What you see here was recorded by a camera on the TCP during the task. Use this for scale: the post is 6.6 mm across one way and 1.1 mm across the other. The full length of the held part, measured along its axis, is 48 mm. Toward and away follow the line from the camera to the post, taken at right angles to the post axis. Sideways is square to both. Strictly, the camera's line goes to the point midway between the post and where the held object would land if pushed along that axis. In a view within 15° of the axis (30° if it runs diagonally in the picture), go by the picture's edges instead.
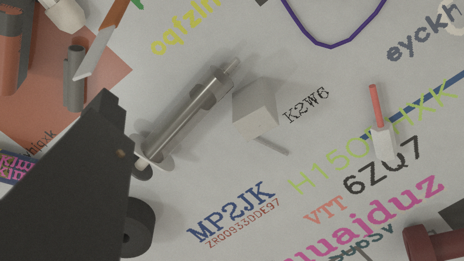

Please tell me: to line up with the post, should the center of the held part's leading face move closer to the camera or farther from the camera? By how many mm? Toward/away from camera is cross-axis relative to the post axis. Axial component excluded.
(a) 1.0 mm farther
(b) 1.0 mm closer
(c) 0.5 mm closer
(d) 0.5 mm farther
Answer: b
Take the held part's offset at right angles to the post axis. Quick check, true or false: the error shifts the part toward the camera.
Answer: False
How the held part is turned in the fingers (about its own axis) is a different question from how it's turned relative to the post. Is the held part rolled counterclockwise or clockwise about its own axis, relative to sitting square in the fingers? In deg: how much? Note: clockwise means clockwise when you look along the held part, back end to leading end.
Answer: 0°
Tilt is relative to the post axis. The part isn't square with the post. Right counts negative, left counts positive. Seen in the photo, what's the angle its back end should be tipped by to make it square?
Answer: 5°
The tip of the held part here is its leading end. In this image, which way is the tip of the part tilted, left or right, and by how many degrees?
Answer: Left, 5 degrees
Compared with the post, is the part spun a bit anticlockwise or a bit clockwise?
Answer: anticlockwise
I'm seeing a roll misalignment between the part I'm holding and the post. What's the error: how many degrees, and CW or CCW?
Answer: 24° CCW
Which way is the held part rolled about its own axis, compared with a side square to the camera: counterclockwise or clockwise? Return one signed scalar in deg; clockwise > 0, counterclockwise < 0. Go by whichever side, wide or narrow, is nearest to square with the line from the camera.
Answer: 28
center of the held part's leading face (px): [100, 104]
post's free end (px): [81, 76]
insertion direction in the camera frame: [0.00, -0.55, 0.84]
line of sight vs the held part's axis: 29°
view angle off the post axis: 31°
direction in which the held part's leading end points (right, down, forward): [-0.12, -0.51, 0.85]
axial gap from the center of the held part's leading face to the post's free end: 8.7 mm
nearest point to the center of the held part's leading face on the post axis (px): [74, 90]
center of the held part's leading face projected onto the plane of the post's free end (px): [106, 91]
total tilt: 7°
